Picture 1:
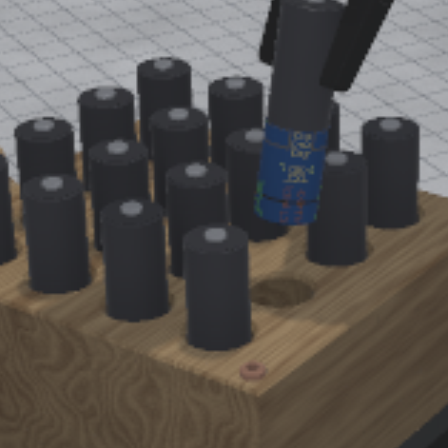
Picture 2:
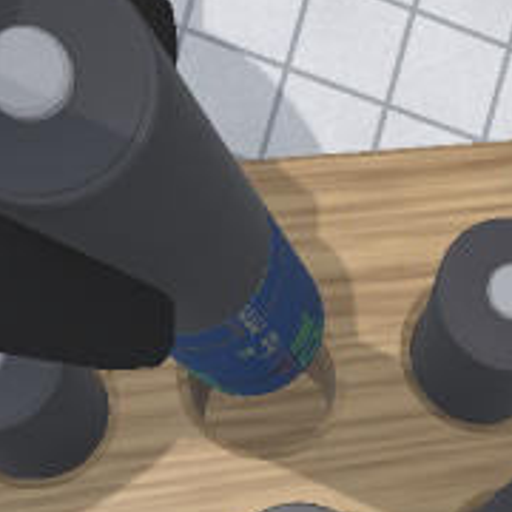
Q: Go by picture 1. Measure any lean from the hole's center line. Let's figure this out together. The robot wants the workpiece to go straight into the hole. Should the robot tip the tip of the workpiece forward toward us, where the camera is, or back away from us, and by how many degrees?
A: Back away from us, 8 degrees.
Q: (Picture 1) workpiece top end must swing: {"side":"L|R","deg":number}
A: {"side":"L","deg":8}
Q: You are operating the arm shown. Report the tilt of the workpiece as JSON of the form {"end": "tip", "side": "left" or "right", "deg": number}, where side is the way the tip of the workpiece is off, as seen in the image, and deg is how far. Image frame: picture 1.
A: {"end": "tip", "side": "left", "deg": 8}
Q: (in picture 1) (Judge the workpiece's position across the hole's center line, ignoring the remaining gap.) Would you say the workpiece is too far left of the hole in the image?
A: No
